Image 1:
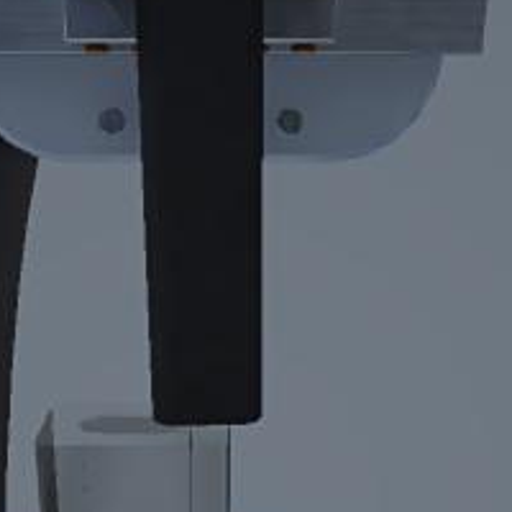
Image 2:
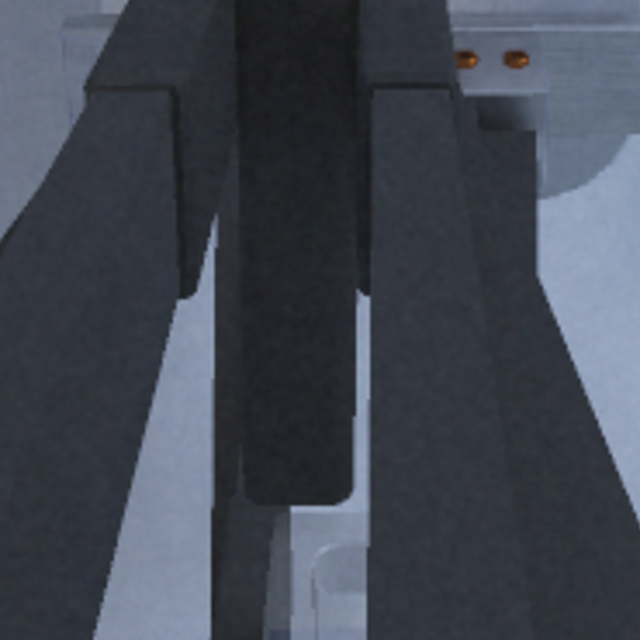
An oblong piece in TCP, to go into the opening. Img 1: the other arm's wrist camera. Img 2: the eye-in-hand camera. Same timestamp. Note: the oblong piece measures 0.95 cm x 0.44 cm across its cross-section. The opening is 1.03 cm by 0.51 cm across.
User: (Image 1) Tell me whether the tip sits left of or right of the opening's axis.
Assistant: right
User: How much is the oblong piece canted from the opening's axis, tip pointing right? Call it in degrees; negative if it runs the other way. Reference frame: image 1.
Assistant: 1
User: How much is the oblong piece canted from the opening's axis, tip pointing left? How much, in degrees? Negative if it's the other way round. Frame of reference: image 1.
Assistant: -1
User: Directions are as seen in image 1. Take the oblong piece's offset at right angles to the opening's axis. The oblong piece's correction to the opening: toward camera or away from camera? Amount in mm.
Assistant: Away from camera, 6.4 mm.
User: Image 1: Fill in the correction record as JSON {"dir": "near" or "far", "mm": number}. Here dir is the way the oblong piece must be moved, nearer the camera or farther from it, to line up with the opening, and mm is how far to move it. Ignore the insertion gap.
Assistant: {"dir": "far", "mm": 6.4}
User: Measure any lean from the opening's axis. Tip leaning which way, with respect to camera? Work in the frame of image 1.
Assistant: Toward the camera.
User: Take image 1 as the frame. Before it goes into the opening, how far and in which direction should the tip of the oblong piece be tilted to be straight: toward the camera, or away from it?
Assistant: 2° away from the camera
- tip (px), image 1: (207, 419)
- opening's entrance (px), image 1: (136, 423)
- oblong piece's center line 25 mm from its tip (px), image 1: (201, 105)
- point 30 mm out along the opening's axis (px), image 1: (125, 70)
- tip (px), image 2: (298, 489)
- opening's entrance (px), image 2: (375, 566)
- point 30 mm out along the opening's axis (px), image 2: (374, 242)
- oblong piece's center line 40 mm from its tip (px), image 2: (298, 68)
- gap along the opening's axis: 2.5 mm
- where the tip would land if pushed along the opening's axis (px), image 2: (299, 512)
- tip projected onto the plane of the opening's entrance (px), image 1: (207, 445)
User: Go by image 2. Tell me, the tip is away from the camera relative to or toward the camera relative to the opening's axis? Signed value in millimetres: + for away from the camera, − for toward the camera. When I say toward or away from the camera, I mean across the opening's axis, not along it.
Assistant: 6.4
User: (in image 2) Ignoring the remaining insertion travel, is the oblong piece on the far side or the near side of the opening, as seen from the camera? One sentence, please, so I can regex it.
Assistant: It is on the far side.
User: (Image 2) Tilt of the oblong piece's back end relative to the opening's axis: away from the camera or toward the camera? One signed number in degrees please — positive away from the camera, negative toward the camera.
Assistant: -2
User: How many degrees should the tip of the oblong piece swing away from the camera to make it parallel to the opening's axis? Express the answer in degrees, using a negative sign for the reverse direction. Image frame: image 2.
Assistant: -2
